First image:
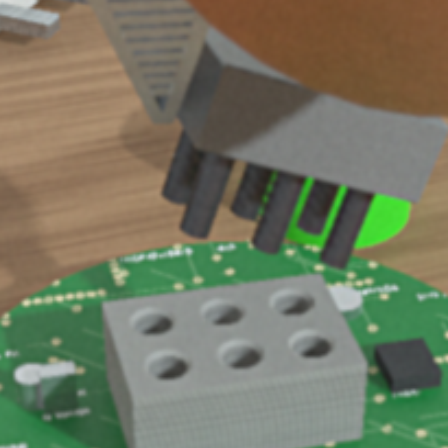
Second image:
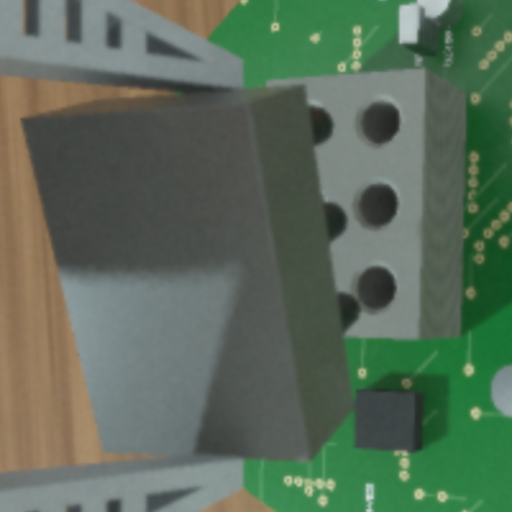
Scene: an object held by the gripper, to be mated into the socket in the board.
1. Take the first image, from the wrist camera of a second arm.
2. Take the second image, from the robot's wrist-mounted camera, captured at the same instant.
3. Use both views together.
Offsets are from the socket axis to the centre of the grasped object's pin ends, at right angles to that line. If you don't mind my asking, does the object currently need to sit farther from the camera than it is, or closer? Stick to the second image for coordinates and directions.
farther
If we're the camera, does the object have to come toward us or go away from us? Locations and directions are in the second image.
away from us
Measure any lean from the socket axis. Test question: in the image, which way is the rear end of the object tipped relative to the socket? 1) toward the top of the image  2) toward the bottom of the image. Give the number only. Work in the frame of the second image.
2
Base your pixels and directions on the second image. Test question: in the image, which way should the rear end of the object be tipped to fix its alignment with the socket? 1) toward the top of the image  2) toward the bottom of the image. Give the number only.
1
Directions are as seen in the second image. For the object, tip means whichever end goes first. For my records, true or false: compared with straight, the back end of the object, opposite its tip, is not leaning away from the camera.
True
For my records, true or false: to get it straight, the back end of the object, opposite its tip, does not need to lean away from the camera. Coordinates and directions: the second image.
False
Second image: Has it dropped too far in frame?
Yes
